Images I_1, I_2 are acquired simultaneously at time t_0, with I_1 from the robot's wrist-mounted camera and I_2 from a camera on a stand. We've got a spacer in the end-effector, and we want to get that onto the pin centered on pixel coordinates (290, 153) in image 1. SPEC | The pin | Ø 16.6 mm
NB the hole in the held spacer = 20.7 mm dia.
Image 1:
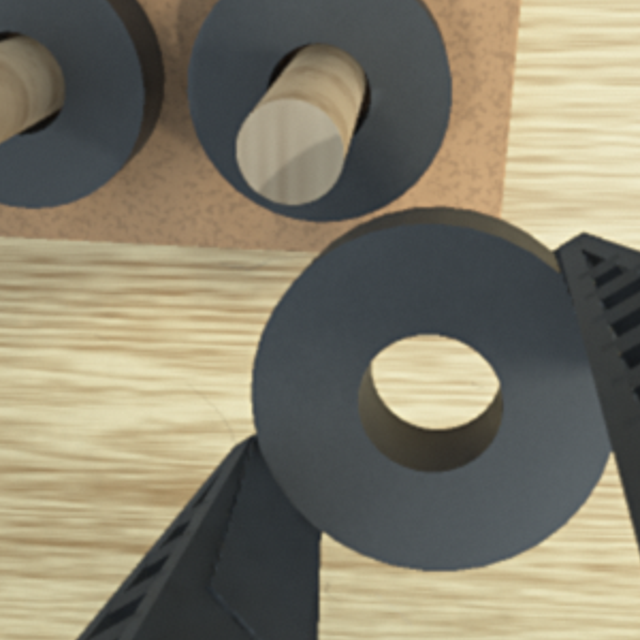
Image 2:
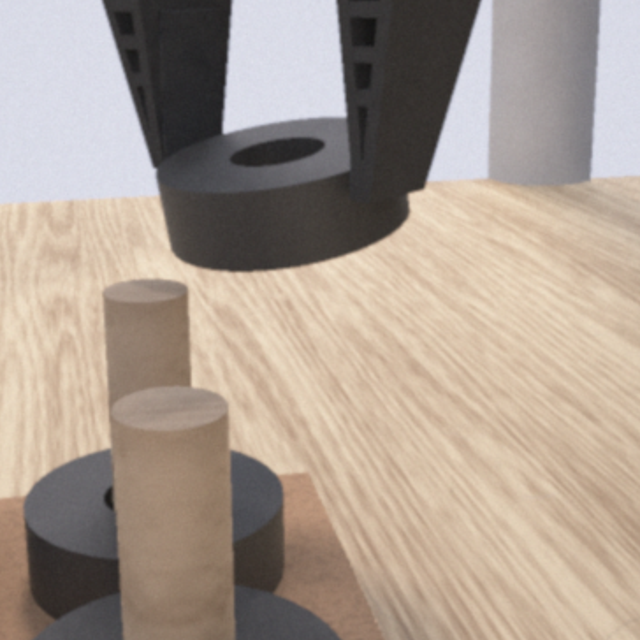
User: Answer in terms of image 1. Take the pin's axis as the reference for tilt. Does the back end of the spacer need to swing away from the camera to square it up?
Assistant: Yes
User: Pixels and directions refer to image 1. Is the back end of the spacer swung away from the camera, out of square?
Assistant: No
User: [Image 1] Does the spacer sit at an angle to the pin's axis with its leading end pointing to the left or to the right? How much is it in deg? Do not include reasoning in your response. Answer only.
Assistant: 5 degrees right
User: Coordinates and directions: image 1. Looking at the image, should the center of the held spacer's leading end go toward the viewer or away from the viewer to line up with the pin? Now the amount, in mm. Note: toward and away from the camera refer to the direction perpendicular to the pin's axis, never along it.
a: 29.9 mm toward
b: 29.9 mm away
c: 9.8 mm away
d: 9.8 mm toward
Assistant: a
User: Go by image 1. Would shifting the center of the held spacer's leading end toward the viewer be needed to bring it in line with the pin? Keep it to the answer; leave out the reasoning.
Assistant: Yes
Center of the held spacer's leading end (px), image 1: (435, 368)
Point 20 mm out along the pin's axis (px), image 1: (270, 191)
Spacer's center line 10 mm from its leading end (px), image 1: (432, 389)
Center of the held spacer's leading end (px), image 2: (289, 225)
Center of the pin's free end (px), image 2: (145, 290)
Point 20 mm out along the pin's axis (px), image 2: (140, 188)
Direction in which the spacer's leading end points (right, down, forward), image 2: [0.16, 0.92, 0.36]
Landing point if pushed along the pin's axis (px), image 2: (289, 251)
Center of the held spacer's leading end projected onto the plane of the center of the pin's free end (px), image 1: (435, 351)
